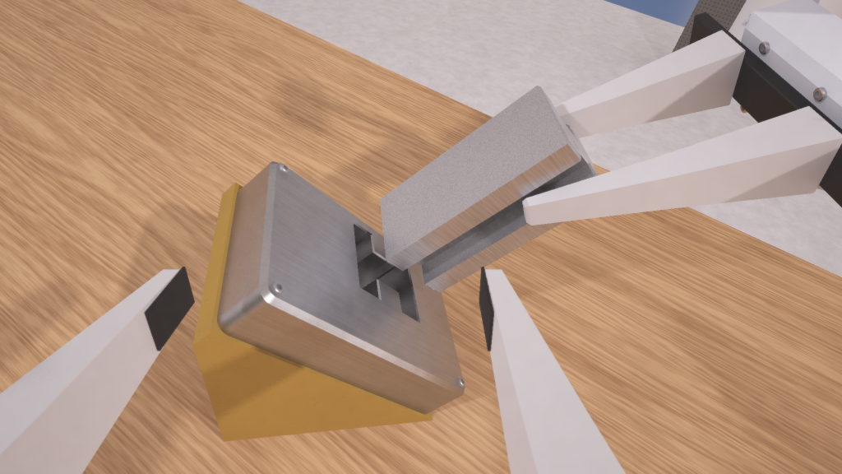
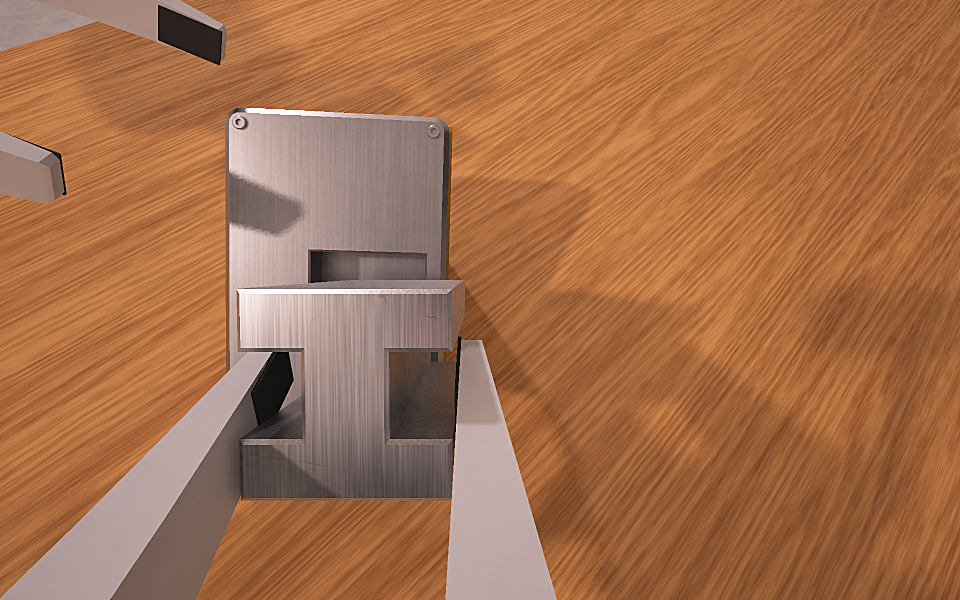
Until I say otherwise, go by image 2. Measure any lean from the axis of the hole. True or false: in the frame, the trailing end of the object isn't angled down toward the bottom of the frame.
True

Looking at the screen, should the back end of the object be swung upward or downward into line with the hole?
downward

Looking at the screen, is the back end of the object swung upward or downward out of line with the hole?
upward

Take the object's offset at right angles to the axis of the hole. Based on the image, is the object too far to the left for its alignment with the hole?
No

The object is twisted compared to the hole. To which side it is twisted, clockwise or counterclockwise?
Counterclockwise

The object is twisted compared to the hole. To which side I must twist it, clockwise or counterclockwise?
Clockwise

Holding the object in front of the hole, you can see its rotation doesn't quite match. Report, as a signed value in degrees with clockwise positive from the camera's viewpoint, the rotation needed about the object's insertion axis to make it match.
+2 degrees

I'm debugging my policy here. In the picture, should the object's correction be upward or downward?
Upward

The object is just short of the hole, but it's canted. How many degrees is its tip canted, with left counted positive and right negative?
-4°

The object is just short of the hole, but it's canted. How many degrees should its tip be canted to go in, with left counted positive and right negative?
+4°
